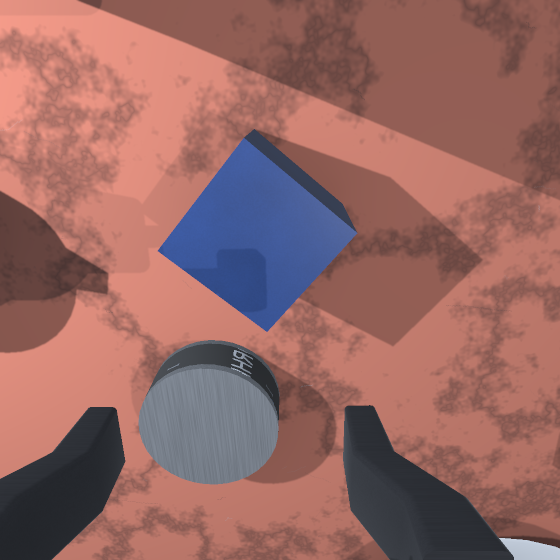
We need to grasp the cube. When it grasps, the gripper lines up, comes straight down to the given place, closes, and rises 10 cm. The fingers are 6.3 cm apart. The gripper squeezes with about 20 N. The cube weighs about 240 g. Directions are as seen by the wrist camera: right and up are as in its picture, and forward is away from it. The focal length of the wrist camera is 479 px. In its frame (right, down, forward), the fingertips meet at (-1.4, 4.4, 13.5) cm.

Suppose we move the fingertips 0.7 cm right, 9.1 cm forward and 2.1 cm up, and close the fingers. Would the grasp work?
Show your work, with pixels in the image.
Open fingertips: (199, 329) and (332, 328)
Their height above the table: 7.1 cm
Way in: clear.
Between the pads: nothing. They close 0.6 cm short of it.
Answer: No

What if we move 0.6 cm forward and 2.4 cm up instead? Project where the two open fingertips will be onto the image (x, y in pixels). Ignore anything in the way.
(127, 348) and (341, 346)

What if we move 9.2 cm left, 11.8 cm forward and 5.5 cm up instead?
(21, 260) and (139, 259)

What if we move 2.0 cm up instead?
(121, 365) and (343, 364)

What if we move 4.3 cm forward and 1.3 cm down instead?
(159, 434) and (328, 433)
